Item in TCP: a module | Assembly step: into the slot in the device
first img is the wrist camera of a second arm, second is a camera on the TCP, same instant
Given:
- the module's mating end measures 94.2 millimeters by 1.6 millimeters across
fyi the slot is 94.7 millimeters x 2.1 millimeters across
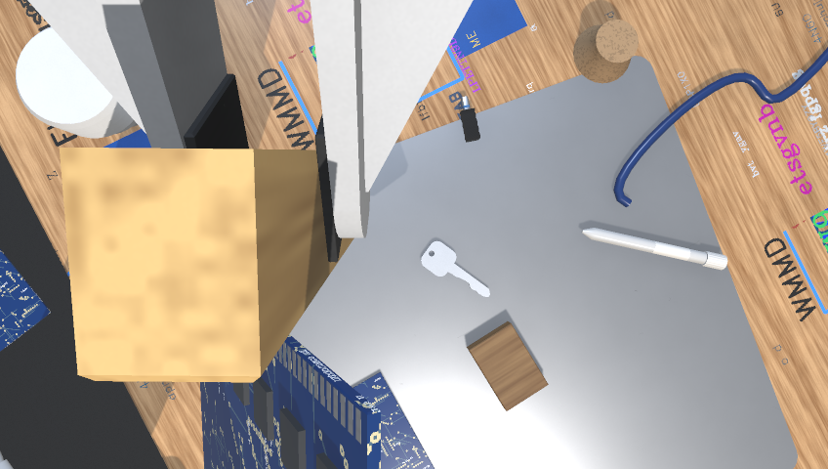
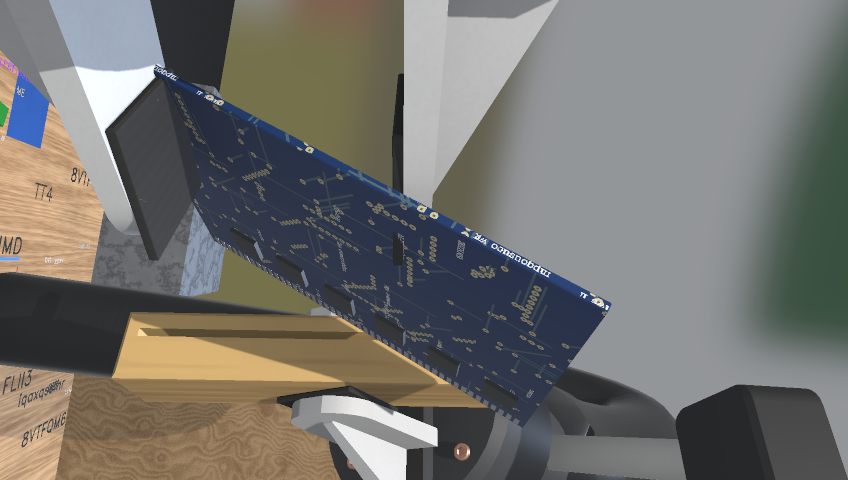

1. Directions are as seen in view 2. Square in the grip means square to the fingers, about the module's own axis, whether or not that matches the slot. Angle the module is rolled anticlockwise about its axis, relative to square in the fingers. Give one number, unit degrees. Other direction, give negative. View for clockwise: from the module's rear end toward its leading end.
-31.0

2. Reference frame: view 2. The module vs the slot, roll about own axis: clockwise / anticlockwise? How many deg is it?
31.0° clockwise

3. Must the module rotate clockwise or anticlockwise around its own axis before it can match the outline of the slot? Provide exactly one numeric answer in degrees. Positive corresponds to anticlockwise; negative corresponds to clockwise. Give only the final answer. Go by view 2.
31.0

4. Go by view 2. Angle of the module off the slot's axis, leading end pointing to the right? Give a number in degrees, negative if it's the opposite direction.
0.0

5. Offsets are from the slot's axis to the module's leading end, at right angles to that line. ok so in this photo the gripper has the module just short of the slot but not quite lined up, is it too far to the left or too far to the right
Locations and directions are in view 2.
too far to the right

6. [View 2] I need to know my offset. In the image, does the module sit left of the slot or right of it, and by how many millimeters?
Right of it, 9.0 mm

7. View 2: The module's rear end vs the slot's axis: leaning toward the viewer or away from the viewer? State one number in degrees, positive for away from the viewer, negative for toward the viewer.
0.0

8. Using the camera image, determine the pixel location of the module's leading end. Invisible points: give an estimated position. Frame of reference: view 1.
(249, 303)

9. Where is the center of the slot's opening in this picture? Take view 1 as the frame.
(271, 272)

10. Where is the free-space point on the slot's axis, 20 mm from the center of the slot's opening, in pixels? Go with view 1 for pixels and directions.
(274, 374)

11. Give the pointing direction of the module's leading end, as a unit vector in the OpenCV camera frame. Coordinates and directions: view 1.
[0.01, -0.99, -0.15]

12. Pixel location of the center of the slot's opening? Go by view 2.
(323, 335)

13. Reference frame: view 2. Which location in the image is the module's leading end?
(357, 324)

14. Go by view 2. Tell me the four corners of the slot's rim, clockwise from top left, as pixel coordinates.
(146, 328), (499, 334), (500, 342), (144, 335)

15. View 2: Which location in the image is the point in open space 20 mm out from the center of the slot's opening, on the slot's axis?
(312, 302)

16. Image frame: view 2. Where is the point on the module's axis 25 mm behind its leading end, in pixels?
(349, 280)

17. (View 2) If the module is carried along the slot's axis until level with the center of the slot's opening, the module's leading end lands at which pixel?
(358, 329)

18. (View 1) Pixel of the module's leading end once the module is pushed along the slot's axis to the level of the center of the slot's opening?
(248, 283)

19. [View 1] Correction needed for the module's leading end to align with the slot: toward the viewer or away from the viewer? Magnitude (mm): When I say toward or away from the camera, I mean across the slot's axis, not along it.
8.1 mm away

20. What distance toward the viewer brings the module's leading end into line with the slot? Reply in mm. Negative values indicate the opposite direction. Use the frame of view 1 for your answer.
-8.1
